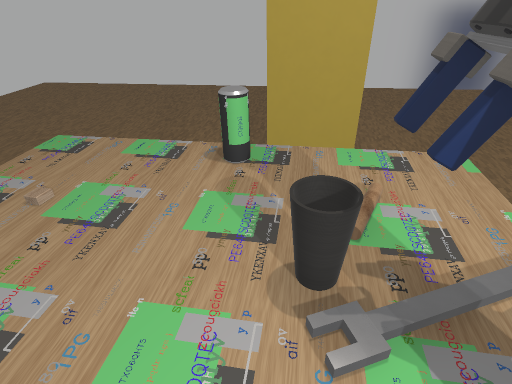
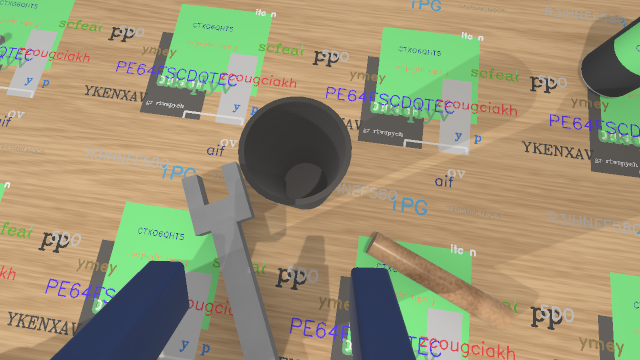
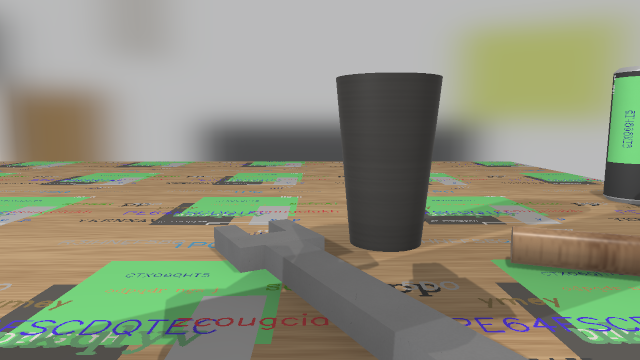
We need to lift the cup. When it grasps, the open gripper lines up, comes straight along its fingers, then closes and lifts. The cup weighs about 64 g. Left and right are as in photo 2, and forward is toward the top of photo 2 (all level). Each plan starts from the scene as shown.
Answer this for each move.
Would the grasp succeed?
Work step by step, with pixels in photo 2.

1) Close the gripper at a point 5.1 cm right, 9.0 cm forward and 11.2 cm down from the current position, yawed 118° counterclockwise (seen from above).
Open fingertips: (344, 119) and (379, 184)
Their height above the table: 4.7 cm
Way in: clear.
Between the pads: nothing. They close 1.4 cm to the side of it.
Answer: No.

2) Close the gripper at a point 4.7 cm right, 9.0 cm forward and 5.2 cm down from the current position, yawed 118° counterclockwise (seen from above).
Open fingertips: (344, 78) and (390, 162)
Their height above the table: 10.8 cm
Way in: clear.
Between the pads: nothing. They close 0.9 cm short of it.
Answer: No.
